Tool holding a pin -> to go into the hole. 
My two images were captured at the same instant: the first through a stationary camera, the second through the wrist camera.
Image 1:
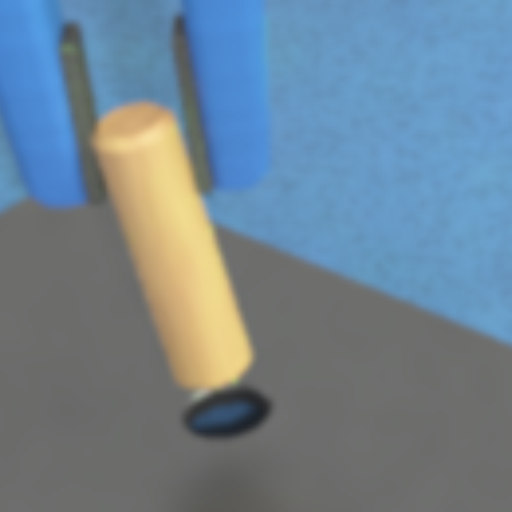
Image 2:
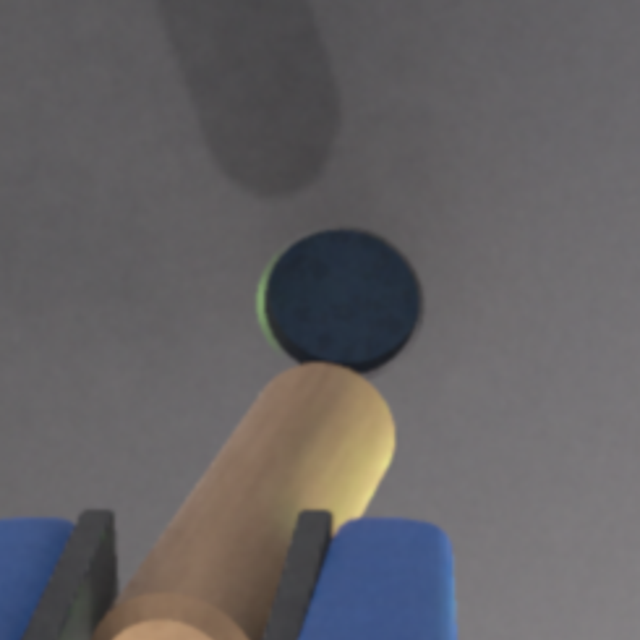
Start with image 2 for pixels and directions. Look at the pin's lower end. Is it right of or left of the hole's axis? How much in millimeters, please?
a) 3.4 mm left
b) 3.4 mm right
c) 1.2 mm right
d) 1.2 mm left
c
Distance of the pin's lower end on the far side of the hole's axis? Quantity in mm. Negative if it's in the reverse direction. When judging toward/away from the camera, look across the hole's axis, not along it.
4.1
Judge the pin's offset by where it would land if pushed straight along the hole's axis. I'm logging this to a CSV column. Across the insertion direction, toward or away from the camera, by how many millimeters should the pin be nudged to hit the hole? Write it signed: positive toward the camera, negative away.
4.1
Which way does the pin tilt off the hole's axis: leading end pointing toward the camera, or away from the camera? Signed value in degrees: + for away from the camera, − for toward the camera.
-2
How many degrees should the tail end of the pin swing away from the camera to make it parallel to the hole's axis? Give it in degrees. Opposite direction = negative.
-2
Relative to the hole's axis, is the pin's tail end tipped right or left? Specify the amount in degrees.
Left, 7 degrees
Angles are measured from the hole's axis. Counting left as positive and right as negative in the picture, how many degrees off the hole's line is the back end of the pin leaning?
7°
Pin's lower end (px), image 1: [214, 370]
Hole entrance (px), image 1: [227, 410]
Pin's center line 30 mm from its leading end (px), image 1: [136, 137]
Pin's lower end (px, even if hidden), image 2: [326, 426]
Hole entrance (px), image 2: [340, 305]
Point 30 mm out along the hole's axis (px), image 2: [280, 504]
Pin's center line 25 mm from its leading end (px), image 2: [208, 617]
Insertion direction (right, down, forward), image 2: [0.00, -0.26, 0.96]
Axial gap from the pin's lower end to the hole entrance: 8.8 mm
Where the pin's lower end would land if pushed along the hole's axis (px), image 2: [341, 372]
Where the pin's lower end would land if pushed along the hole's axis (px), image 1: [225, 434]
